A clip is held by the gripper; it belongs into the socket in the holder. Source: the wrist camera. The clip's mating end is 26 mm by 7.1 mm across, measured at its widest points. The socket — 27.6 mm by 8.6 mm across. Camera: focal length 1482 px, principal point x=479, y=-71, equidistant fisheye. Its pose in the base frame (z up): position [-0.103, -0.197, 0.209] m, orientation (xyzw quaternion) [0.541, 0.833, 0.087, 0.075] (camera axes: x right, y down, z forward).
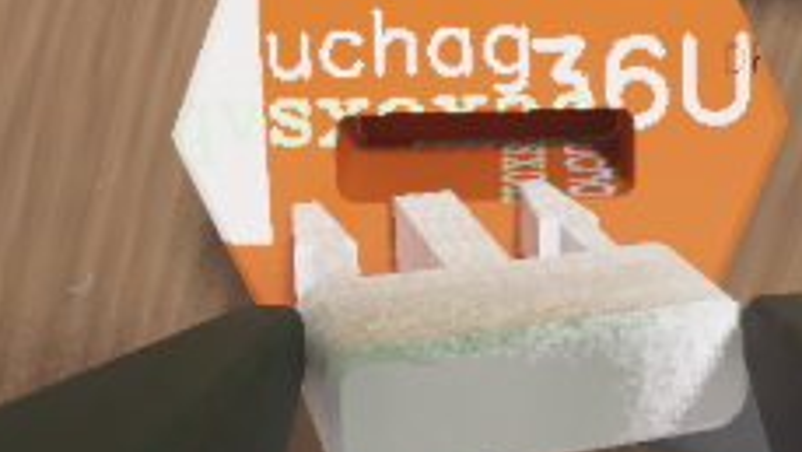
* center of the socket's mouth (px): x=485, y=156
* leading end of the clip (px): x=422, y=229
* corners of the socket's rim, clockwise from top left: x=332, y=113, x=635, y=106, x=636, y=196, x=337, y=204
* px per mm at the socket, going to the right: 11.0
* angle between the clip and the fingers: 16°
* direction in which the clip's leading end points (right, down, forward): [-0.26, -0.11, 0.96]
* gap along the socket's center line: 3.4 mm
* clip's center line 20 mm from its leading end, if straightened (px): x=408, y=309
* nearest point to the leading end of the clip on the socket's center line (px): x=484, y=166
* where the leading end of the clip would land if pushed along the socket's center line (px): x=424, y=217

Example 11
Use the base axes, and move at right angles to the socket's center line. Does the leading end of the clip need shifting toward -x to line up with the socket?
yes

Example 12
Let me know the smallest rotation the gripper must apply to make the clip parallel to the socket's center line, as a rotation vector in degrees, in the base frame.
[15, 6, 2]

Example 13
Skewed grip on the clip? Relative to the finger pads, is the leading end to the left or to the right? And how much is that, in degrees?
left, 16°

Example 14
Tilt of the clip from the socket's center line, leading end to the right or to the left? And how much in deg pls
left, 16°

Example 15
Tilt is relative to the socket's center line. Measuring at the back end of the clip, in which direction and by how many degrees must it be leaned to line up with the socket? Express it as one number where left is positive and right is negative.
+16°

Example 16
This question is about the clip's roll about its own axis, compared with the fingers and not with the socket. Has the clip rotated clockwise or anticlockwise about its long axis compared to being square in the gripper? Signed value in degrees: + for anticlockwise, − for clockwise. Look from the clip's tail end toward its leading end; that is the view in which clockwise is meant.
0

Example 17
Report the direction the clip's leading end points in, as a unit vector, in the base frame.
[0.22, -0.22, -0.95]

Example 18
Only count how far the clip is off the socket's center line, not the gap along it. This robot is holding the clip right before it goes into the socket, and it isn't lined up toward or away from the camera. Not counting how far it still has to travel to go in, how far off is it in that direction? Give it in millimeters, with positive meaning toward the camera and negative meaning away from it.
-6.5 mm

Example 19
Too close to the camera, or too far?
Too far.

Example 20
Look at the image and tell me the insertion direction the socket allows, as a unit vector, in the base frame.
[0.11, 0.03, -0.99]
